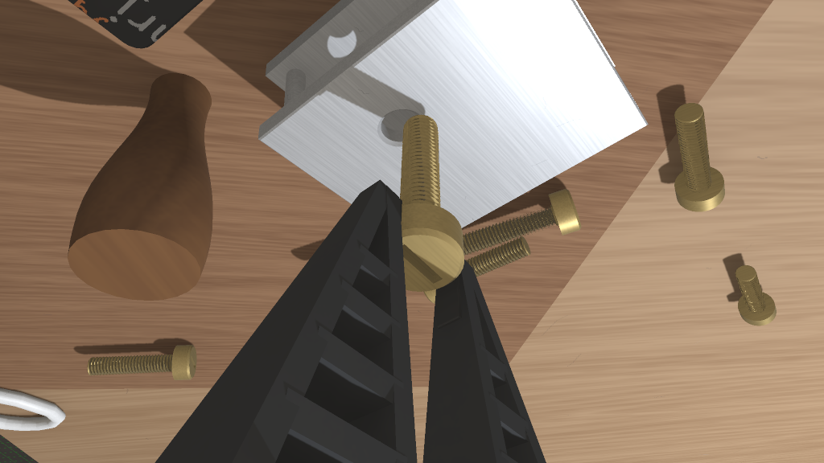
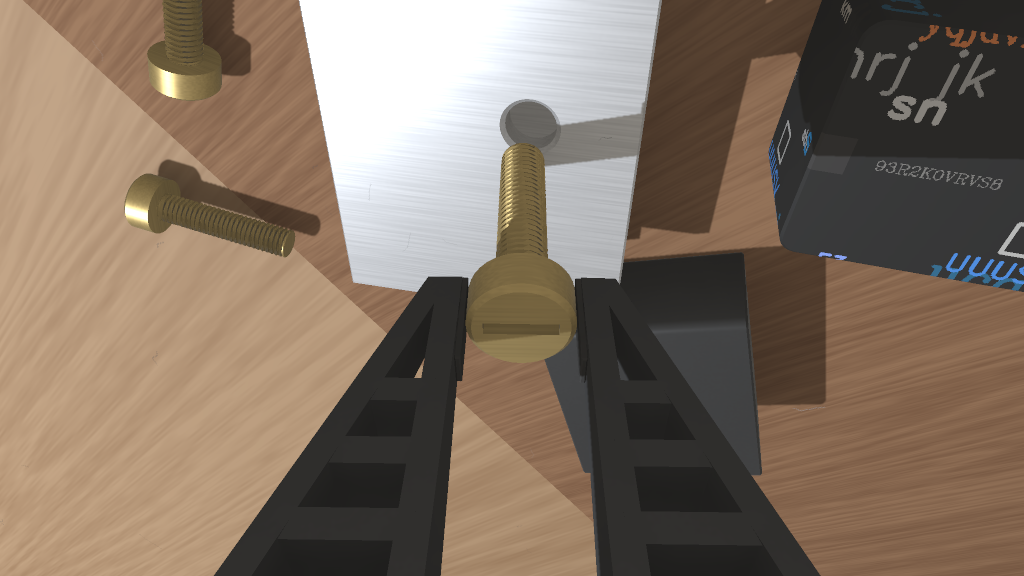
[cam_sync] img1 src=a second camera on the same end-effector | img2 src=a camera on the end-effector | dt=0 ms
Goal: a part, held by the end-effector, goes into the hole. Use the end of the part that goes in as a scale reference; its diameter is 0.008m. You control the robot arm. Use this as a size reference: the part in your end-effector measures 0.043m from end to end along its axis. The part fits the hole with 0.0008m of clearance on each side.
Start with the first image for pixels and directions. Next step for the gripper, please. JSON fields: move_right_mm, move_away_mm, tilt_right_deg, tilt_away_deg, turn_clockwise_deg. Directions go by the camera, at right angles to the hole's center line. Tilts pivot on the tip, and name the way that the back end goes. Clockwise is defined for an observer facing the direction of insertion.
{"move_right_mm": -4.3, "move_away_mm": 2.0, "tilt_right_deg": 6, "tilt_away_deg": 9, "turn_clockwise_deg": 0}
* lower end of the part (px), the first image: (420, 129)
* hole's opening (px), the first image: (401, 128)
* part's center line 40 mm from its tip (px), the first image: (419, 253)
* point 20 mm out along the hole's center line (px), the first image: (409, 190)
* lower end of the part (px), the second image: (522, 160)
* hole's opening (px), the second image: (530, 128)
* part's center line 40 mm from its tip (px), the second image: (521, 315)
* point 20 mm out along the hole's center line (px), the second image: (506, 188)
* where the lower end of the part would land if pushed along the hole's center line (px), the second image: (526, 150)
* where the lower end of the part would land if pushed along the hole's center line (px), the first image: (419, 119)
